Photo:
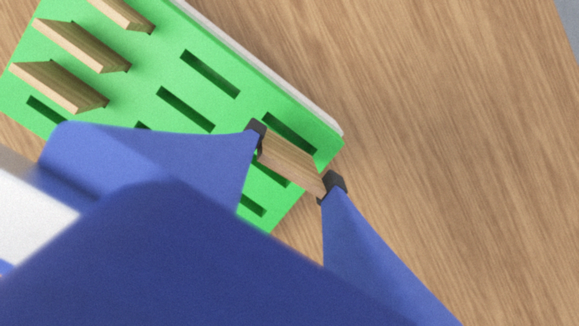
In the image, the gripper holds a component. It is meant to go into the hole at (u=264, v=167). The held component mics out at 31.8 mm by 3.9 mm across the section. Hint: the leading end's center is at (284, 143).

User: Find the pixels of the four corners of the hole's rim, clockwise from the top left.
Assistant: (242, 144), (292, 180), (285, 188), (235, 152)

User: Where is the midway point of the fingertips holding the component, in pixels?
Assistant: (291, 158)

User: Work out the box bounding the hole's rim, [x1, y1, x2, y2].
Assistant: [235, 144, 292, 188]

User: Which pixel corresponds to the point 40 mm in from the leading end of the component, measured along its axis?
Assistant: (291, 172)

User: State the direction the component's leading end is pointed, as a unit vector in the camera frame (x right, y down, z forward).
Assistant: [-0.09, -0.36, 0.93]

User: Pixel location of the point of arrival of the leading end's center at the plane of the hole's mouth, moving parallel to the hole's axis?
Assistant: (285, 141)

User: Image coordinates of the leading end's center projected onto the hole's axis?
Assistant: (263, 169)

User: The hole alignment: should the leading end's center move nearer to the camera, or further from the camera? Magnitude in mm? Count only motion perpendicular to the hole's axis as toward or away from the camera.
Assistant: further, 16 mm

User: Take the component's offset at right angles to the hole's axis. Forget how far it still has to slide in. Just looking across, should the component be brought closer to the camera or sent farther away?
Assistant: farther away

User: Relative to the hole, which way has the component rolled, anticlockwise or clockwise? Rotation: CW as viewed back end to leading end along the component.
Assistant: anticlockwise

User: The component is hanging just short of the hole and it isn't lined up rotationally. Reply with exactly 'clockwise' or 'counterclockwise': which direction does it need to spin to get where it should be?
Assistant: clockwise

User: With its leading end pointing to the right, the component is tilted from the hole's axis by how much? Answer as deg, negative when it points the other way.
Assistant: -6

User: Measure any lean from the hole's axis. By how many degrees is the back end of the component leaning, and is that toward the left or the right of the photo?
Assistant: 6°, toward the right.

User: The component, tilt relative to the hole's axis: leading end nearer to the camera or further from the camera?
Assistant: nearer

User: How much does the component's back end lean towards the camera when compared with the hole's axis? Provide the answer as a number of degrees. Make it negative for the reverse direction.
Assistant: -3

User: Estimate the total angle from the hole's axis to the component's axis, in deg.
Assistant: 6°
